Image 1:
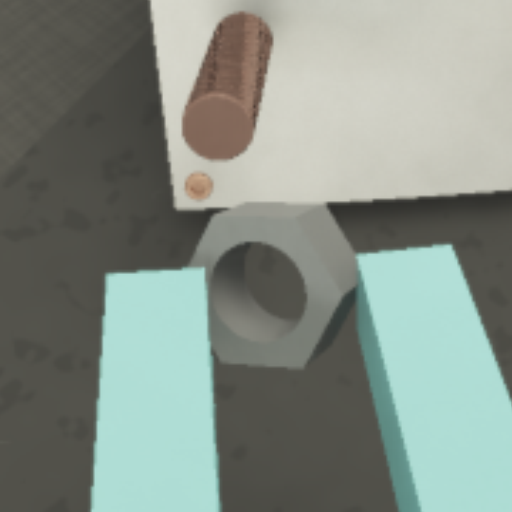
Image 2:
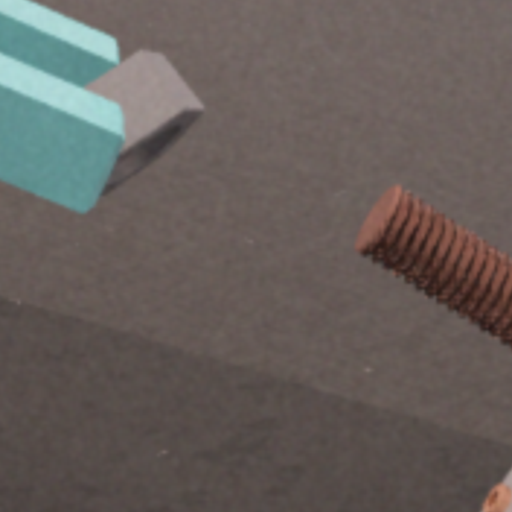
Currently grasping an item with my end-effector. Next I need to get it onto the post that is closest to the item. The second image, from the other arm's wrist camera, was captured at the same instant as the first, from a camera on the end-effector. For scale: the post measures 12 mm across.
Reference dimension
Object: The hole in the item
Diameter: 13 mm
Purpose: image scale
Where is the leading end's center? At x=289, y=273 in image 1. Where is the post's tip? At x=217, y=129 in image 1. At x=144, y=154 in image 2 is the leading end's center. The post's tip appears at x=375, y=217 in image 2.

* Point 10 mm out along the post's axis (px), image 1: x=209, y=154
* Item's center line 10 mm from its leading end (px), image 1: x=258, y=292
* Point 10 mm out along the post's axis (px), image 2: x=318, y=181
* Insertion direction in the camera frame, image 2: [0.83, 0.54, 0.15]
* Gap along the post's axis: 34 mm
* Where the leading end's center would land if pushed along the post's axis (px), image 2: x=352, y=284
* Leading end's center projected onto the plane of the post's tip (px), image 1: x=300, y=166

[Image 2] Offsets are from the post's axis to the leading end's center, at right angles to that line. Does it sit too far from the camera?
No.

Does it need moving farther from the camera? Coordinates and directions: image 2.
Yes.

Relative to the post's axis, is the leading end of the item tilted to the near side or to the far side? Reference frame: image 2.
Near side

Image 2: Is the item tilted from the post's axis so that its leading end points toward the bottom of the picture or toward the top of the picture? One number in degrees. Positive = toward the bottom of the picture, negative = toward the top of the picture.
20
